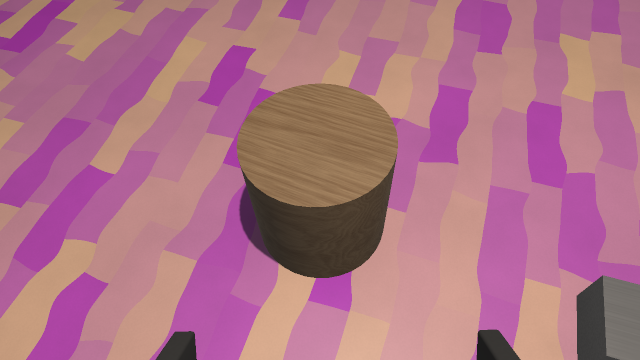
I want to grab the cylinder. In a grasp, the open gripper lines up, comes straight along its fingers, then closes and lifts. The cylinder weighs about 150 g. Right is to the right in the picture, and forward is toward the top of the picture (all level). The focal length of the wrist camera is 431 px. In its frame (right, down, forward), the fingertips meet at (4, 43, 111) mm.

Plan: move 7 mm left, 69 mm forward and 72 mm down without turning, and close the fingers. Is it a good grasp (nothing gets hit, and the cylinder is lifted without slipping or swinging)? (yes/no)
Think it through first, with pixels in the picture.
Open fingertips: (245, 238) and (393, 236)
Their height above the table: 23 mm
Way in: clear.
The fingers overlap it by 18 mm from their tips.
They meet a corner or a slope.
That's too steep for friction to hold.
Answer: no
